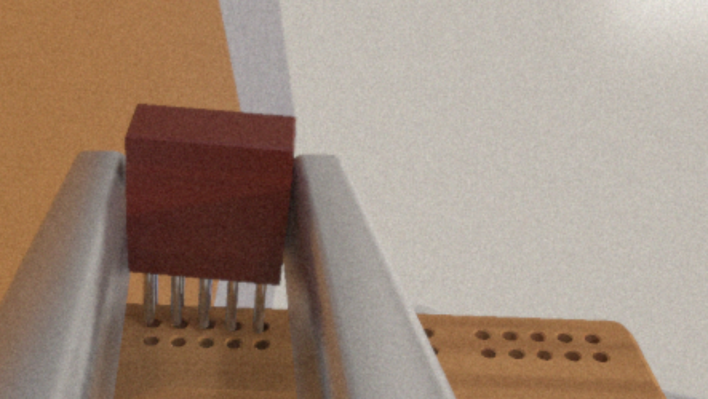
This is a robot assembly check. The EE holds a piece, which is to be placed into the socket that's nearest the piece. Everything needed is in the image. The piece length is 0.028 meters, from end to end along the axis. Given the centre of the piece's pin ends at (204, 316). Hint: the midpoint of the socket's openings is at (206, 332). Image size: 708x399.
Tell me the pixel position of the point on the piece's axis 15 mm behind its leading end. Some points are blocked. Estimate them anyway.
(208, 219)

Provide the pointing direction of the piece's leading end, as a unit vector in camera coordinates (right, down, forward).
[-0.04, 0.82, 0.58]

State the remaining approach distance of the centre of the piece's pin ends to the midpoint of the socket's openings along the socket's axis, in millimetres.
0.9 mm

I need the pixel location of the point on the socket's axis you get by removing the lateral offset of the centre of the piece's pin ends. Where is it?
(206, 327)

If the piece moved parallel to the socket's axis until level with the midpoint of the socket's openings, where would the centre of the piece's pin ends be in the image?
(204, 321)

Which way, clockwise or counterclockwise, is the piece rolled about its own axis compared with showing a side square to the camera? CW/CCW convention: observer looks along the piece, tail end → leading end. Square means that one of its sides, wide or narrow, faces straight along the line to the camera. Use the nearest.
Clockwise

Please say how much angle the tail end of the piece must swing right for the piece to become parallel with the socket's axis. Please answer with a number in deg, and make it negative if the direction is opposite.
-1

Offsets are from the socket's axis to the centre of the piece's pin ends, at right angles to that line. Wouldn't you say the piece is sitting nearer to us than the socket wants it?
No

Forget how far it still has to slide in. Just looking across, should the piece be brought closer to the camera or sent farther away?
closer

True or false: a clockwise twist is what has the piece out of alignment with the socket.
True

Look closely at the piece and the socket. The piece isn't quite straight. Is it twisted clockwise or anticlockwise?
clockwise

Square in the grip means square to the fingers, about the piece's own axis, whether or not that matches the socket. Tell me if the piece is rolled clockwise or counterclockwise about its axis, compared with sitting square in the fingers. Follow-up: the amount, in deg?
5 degrees clockwise
